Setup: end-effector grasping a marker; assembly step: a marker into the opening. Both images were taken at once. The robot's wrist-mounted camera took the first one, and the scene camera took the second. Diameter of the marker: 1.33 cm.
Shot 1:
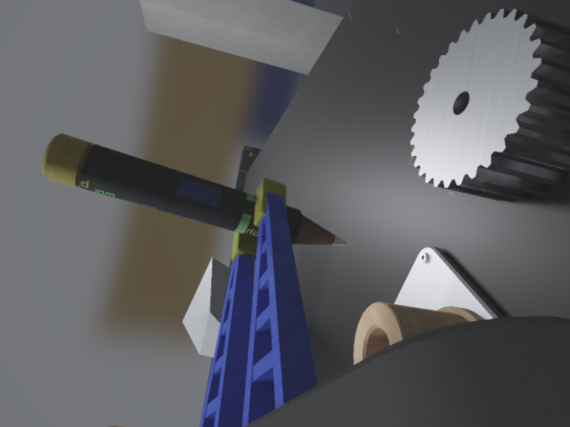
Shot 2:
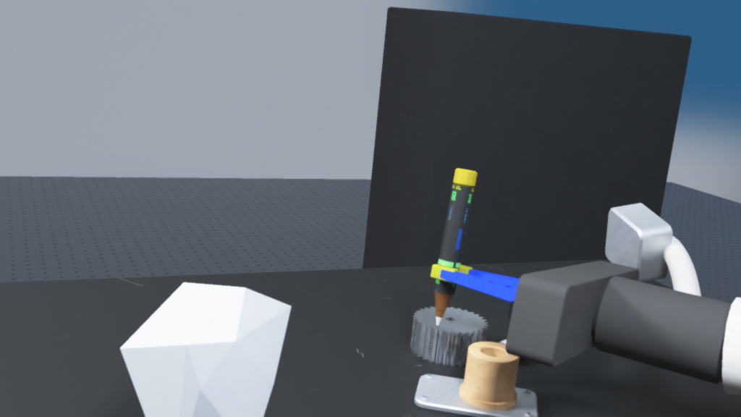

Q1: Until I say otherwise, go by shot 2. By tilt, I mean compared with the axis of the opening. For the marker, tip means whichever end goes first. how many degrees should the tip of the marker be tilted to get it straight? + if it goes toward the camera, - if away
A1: -8°

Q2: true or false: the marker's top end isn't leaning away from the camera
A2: false

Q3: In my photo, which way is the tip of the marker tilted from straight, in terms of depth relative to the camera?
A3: Toward the camera

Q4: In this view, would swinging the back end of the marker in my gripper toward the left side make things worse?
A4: No

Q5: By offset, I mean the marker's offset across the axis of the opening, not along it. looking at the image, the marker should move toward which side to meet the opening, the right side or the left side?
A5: the right side

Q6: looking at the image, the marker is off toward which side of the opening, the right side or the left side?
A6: the left side

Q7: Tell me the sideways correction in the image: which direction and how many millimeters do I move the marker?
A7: Right, 35.0 mm

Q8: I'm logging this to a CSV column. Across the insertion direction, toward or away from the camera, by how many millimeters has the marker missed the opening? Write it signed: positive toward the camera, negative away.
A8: -15.5
